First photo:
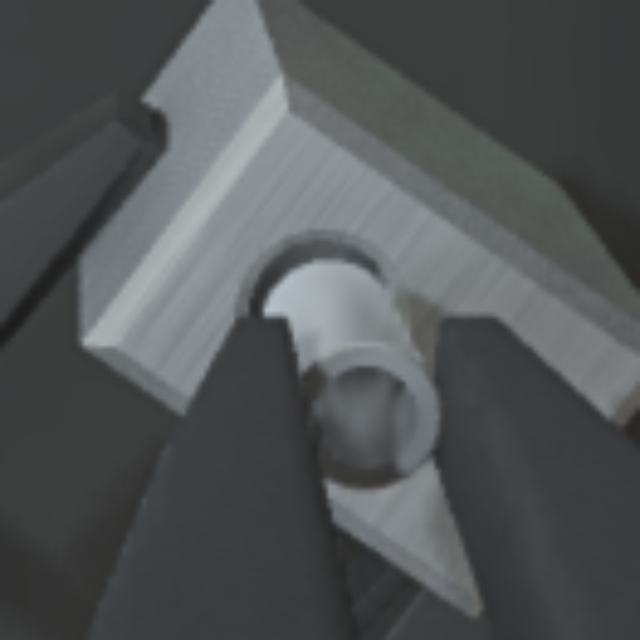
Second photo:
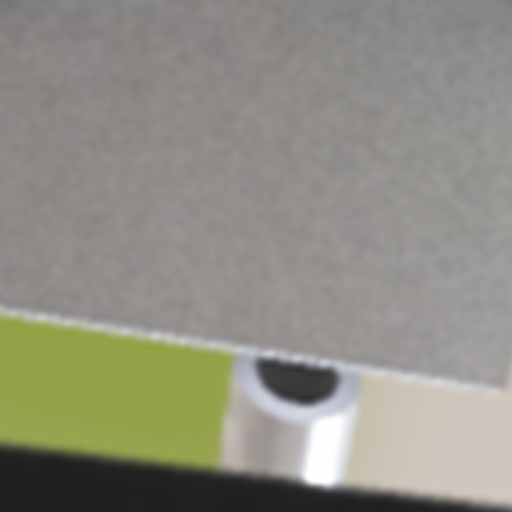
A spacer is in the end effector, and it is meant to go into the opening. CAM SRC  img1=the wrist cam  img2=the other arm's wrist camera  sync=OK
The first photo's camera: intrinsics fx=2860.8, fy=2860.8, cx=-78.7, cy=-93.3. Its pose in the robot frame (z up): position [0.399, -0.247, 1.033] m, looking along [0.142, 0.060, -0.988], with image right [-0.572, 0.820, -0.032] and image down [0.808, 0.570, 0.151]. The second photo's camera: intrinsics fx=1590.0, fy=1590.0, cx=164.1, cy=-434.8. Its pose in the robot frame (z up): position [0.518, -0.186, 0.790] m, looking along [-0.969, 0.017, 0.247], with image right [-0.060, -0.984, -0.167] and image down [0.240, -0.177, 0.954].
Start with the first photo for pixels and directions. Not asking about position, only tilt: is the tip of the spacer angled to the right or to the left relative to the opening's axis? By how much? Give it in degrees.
left, 1°
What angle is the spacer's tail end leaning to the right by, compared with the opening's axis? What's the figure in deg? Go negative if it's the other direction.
1
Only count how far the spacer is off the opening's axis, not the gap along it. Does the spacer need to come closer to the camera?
No.
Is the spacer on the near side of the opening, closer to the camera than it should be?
Yes
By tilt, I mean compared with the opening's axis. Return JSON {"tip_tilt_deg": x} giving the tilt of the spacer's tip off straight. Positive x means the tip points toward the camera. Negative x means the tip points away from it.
{"tip_tilt_deg": -2}
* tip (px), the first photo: (329, 327)
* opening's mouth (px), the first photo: (322, 314)
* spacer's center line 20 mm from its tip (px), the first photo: (364, 413)
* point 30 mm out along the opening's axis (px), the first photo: (368, 465)
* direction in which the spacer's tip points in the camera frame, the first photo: [0.05, -0.09, 1.00]
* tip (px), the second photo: (297, 372)
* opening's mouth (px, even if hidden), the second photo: (298, 250)
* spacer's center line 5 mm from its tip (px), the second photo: (286, 433)
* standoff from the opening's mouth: 10 mm
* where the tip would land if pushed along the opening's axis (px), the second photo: (322, 239)
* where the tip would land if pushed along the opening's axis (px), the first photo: (316, 284)
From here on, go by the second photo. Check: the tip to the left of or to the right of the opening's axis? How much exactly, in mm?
right, 1 mm
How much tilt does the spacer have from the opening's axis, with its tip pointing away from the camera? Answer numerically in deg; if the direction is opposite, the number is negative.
-3
